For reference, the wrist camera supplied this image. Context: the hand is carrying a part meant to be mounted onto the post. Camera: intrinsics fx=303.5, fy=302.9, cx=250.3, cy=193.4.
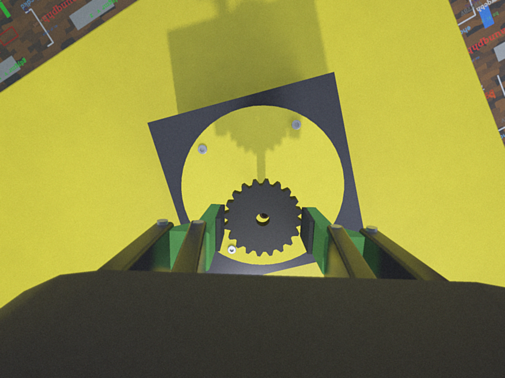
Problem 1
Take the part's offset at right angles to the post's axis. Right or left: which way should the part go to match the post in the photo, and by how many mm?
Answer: Right, 1 mm

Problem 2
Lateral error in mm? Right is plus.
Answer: -1 mm

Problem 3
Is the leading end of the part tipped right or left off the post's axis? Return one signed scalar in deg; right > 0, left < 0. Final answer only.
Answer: 0

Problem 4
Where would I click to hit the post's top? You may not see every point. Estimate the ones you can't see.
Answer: (264, 214)

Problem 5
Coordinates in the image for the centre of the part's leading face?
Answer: (262, 215)

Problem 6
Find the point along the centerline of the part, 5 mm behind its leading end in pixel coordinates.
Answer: (262, 218)

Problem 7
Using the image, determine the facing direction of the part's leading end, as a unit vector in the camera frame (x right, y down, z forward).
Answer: [0.01, -0.22, 0.98]

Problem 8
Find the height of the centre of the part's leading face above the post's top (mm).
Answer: 2 mm

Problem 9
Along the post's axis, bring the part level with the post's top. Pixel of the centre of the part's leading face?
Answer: (262, 214)
